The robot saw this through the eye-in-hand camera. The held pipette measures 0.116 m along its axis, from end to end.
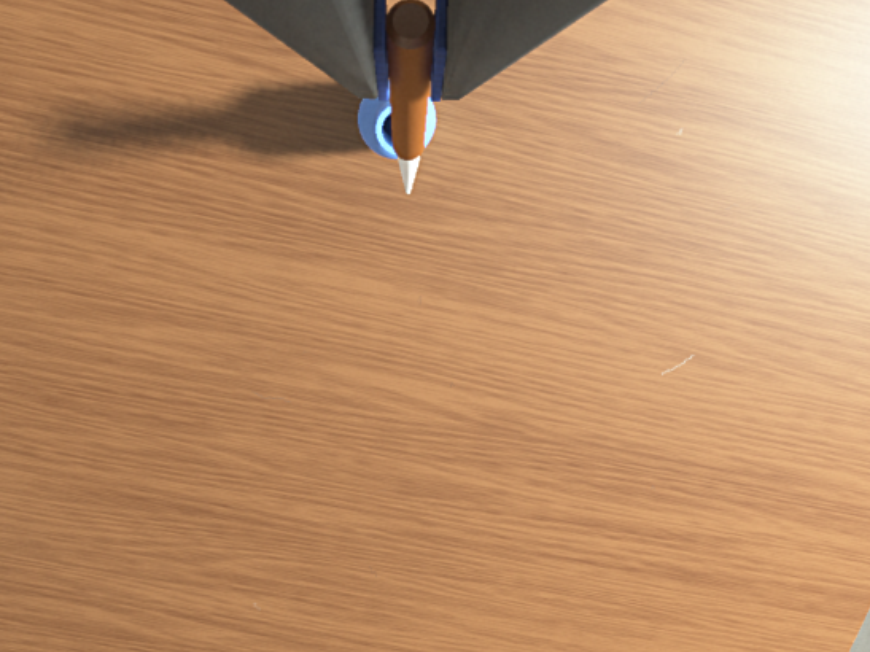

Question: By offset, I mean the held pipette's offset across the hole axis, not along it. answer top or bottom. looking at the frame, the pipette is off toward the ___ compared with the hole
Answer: bottom
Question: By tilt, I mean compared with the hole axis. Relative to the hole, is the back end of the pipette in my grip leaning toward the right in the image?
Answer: No
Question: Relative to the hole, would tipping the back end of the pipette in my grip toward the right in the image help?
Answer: Yes
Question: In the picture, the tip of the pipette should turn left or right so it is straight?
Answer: left
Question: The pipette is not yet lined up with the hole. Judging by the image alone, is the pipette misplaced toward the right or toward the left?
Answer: Toward the right
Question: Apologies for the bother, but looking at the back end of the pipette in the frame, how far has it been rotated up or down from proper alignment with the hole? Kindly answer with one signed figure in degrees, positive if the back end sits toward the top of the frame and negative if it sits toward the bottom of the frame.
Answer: +18°
